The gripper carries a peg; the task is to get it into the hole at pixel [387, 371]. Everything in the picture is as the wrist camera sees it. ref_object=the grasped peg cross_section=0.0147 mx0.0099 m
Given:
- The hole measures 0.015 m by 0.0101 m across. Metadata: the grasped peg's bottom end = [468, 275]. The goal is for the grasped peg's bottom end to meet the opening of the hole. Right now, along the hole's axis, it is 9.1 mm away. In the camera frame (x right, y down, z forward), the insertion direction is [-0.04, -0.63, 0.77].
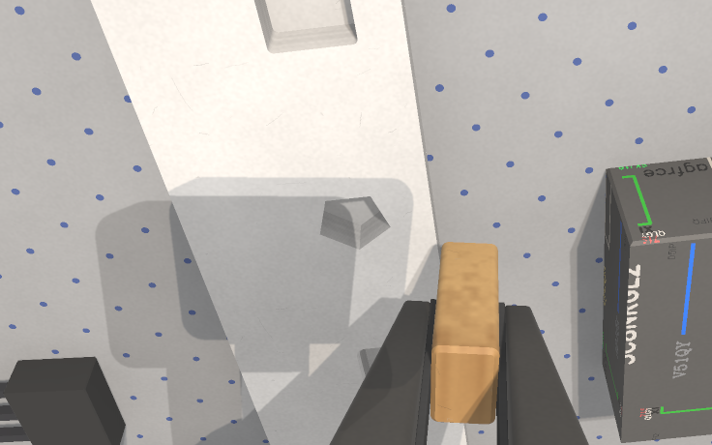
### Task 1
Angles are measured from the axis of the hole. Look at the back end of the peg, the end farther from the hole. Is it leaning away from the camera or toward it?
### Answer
Toward it
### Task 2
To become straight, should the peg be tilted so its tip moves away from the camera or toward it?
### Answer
It should be tilted so its tip moves toward the camera.
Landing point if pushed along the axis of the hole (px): [465, 241]
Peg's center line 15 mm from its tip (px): [466, 327]
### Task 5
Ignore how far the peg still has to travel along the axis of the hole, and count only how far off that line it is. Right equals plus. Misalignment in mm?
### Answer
16.3 mm
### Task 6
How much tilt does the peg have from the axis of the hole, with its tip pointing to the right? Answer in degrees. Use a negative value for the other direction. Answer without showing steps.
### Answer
5
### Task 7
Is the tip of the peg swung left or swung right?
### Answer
It's swung right.
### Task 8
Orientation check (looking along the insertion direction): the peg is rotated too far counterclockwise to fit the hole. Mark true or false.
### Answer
False
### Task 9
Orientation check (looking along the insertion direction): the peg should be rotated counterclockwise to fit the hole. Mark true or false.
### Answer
True
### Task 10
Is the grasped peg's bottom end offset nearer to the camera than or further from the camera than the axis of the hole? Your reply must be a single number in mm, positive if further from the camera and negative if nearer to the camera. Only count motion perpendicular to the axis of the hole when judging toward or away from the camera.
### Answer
-37.1
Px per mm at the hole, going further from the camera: 3.0
